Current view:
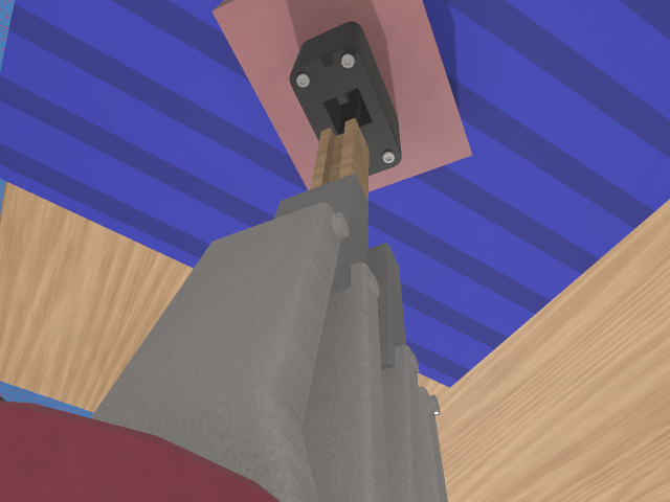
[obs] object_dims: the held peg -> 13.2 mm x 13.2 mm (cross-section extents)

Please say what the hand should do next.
It's lined up and straight, so push it straight in.
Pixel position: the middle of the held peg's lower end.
(345,140)
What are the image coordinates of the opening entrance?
(348,112)
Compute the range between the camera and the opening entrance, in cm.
22.3 cm
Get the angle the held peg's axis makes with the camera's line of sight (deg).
24.7°
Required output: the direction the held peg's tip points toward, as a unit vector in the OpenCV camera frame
[0.06, -0.59, 0.80]
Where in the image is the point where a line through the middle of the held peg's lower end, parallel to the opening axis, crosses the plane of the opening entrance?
(348,112)
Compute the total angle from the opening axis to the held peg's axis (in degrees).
0.0°
